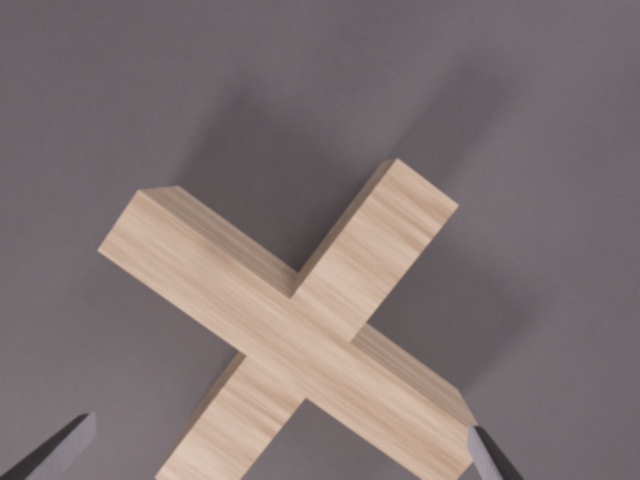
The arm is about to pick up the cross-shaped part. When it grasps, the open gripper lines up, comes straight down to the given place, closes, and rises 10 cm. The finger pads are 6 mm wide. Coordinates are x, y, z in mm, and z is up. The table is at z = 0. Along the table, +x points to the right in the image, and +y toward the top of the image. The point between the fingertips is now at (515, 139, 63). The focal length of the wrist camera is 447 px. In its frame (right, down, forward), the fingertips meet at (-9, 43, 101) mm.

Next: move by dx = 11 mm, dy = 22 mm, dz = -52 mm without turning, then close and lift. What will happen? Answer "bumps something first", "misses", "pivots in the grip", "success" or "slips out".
bumps something first

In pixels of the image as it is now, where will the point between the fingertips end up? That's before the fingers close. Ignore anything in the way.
(329, 278)

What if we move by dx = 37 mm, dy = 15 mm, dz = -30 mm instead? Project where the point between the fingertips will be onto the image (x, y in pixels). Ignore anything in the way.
(419, 323)

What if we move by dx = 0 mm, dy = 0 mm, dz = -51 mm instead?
(296, 343)

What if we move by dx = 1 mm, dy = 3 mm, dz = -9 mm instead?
(289, 396)

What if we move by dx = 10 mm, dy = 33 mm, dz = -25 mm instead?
(324, 263)

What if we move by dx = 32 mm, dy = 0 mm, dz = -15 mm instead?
(411, 396)

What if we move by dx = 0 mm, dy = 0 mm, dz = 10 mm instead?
(274, 458)
